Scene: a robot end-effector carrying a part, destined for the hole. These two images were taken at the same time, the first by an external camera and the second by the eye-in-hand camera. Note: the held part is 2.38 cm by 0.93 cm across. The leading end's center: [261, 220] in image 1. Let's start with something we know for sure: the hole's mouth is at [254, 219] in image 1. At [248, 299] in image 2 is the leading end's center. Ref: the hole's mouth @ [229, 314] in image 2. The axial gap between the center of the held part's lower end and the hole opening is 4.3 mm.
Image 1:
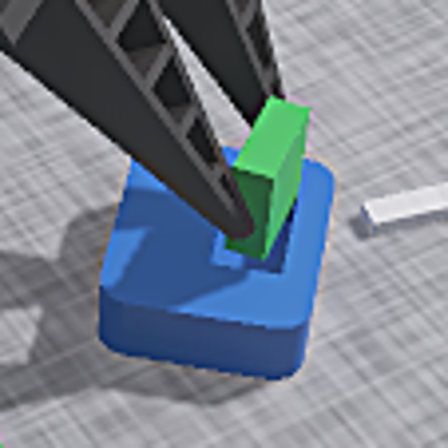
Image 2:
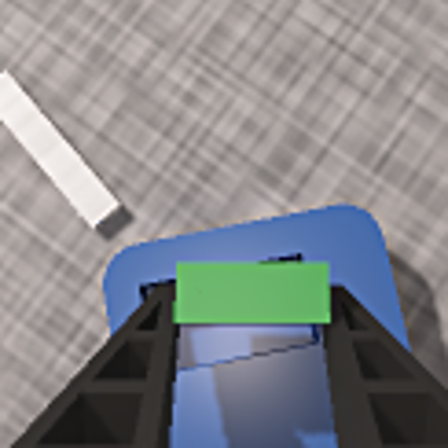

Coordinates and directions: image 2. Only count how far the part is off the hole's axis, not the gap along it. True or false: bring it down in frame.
True
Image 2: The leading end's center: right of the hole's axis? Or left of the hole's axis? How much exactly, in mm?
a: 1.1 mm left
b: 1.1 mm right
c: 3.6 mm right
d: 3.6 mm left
c
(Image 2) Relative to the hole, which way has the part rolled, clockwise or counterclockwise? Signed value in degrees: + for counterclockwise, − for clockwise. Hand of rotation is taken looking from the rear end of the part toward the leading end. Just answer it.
-11
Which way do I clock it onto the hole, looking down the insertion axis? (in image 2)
Counterclockwise
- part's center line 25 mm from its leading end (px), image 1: [271, 139]
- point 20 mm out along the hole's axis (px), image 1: [262, 155]
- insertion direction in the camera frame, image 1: [0.05, 0.67, 0.74]
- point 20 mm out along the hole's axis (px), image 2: [228, 311]
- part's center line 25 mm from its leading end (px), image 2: [252, 292]
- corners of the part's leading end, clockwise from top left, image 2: [184, 273], [313, 273], [314, 325], [183, 325]
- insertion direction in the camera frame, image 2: [0.00, 0.23, 0.97]
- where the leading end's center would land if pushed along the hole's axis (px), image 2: [248, 299]
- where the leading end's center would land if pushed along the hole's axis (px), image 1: [260, 233]
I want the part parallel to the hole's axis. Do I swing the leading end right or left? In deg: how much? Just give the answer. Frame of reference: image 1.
0°
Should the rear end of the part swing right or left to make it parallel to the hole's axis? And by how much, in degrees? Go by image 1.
0°
